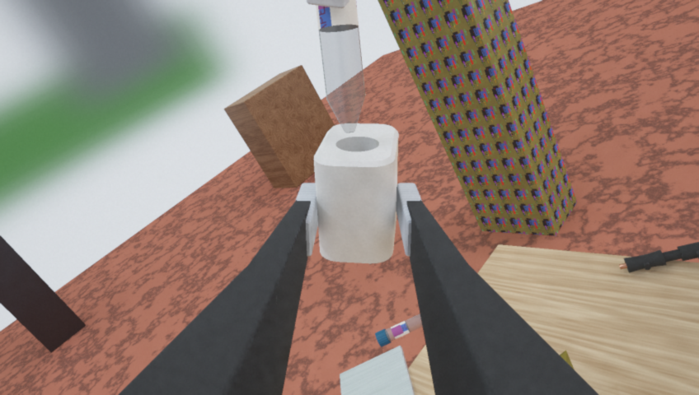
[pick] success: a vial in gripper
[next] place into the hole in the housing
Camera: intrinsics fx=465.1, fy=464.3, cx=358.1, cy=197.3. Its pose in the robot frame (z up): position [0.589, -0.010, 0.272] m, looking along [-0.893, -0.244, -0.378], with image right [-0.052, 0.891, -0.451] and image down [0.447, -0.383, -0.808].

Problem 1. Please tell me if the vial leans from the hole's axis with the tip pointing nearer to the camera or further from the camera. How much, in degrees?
16 degrees nearer
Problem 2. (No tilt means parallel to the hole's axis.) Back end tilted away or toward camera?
away
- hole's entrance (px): (357, 143)
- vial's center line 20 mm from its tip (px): (341, 57)
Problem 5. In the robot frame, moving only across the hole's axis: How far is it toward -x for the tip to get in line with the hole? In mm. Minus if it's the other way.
1.2
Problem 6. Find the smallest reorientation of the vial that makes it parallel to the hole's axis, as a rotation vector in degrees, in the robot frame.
[-6, 14, -7]
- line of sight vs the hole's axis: 70 degrees
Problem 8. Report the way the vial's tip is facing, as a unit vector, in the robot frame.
[0.26, -0.33, -0.91]
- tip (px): (349, 132)
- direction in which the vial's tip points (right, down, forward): [0.10, 0.98, 0.19]
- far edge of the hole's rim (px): (357, 136)
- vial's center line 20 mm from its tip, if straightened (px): (347, 57)
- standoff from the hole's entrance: 3.7 mm
